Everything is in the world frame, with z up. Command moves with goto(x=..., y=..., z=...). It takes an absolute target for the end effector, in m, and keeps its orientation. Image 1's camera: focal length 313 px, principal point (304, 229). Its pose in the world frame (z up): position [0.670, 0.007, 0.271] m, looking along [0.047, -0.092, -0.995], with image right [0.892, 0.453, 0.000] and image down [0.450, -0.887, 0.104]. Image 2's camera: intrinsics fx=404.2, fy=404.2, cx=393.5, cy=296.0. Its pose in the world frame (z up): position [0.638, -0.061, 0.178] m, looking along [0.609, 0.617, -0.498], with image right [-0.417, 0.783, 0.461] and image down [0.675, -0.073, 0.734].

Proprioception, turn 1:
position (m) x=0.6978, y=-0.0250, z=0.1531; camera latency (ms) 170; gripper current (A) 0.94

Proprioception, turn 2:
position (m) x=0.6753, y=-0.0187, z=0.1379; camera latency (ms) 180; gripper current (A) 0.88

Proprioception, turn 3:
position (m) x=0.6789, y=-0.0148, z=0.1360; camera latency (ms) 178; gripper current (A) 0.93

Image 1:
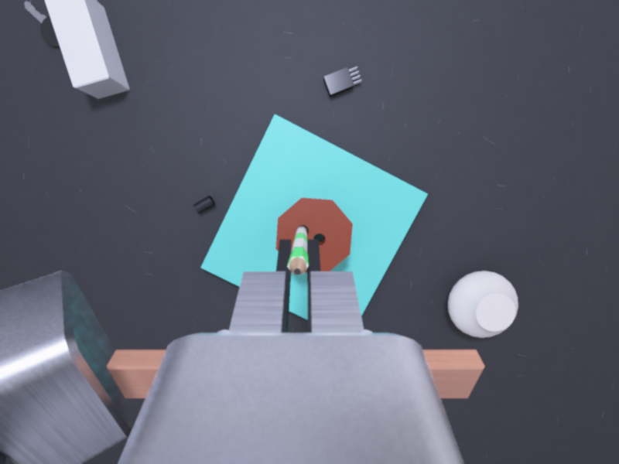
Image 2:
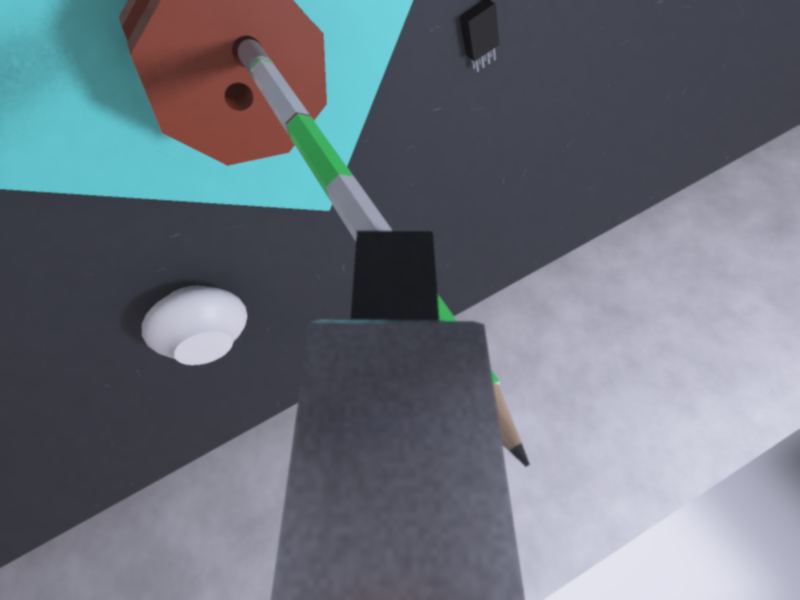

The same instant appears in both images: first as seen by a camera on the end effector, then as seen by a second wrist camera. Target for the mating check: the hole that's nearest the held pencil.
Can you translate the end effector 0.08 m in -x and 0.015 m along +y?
goto(x=0.5989, y=0.0002, z=0.1360)
